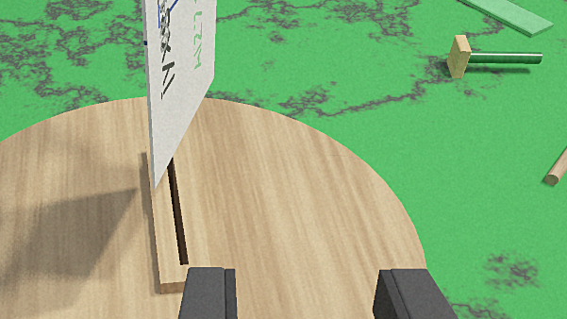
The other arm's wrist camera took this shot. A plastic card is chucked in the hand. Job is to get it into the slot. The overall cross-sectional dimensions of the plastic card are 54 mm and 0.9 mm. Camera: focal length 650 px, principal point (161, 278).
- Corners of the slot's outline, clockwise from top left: (164, 151), (172, 150), (188, 264), (180, 265)
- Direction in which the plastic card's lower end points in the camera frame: [0.03, 0.64, 0.77]
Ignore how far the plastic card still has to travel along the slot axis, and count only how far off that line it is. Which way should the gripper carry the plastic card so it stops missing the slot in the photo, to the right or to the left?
It should carry it to the left.
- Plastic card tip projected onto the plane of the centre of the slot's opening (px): (186, 214)
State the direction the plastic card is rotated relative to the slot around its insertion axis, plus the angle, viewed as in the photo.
clockwise, 24°
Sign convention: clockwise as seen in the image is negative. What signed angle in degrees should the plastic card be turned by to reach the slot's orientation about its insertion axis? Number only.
24
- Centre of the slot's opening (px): (175, 203)
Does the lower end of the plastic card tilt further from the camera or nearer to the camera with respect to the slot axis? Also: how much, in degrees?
0 degrees
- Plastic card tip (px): (185, 129)
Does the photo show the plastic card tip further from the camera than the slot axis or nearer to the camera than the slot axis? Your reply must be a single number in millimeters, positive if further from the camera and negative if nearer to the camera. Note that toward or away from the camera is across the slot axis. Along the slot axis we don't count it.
-5.7
